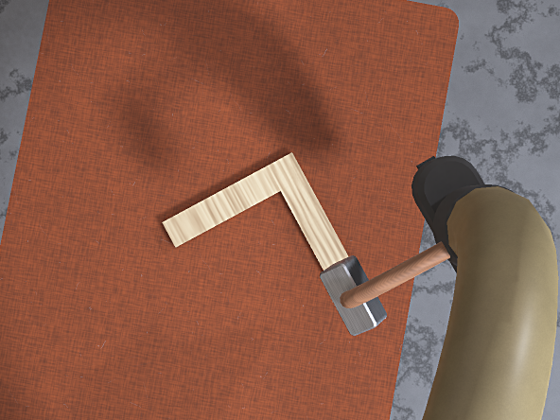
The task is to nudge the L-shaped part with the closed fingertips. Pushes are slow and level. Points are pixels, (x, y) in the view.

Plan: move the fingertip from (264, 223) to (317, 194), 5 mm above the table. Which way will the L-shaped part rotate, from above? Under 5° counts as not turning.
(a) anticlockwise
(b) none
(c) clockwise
b
